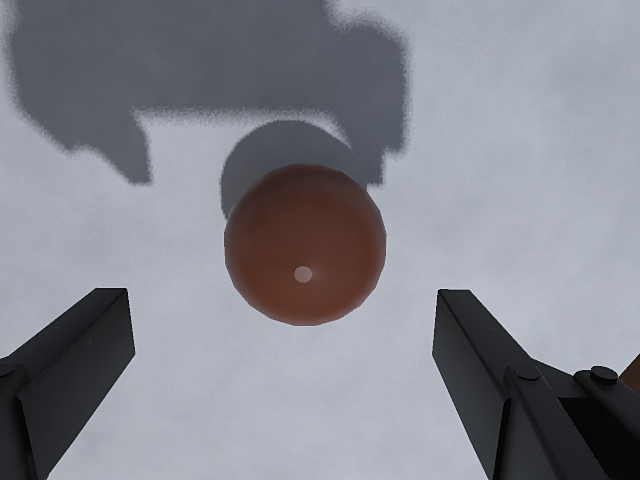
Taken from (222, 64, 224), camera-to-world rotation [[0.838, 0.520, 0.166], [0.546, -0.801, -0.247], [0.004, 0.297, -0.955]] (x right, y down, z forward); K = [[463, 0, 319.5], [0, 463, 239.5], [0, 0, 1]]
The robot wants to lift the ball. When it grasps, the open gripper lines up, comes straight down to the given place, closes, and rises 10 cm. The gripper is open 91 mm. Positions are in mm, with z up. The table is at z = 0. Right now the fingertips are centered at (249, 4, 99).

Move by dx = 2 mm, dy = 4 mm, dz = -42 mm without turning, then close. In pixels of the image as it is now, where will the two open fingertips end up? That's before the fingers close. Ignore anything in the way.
(182, 265) and (419, 266)

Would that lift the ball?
No.

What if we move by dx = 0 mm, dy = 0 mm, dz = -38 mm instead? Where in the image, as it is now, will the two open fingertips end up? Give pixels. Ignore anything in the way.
(170, 275) and (410, 276)

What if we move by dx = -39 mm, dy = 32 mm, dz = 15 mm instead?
(19, 172) and (402, 174)

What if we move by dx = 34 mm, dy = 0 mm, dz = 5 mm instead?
(228, 385) and (528, 386)

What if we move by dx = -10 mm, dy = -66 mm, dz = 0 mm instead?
(15, 458) and (290, 458)
